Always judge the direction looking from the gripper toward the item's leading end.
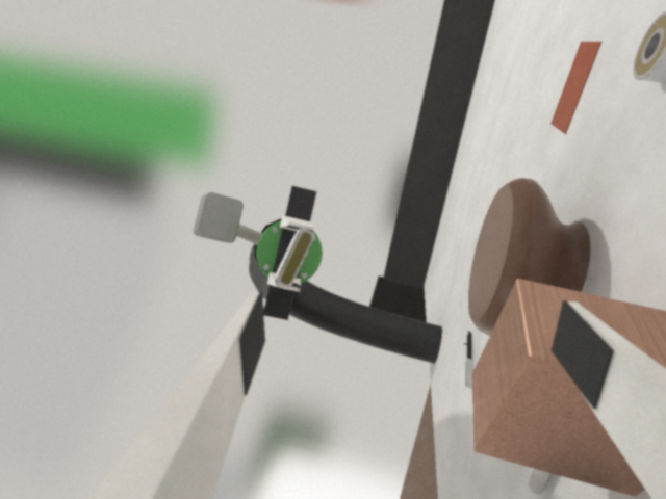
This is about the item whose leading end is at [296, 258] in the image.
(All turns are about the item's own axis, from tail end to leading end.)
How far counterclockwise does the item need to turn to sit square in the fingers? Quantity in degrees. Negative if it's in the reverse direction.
-13

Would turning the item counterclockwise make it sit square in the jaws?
no
